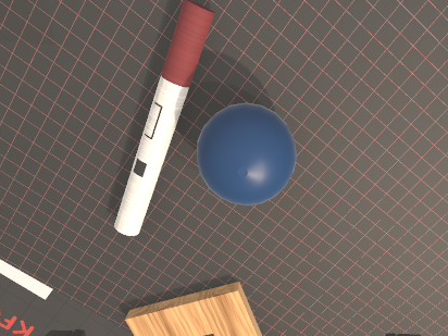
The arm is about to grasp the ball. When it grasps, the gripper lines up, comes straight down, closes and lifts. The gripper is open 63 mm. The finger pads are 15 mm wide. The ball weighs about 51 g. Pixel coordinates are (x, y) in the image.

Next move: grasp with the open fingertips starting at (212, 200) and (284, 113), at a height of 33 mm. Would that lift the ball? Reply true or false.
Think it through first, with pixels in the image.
Way in: clear.
The fingers overlap it by 22 mm from their tips.
Width at the pads: 52 mm
Once gripped, the pads press on it about 10° from head-on.
Weight: about 51 g
Center of mass: (246, 155), 1 mm horizontally from the middle of where it's gripped
The pads can hold that.
Answer: true
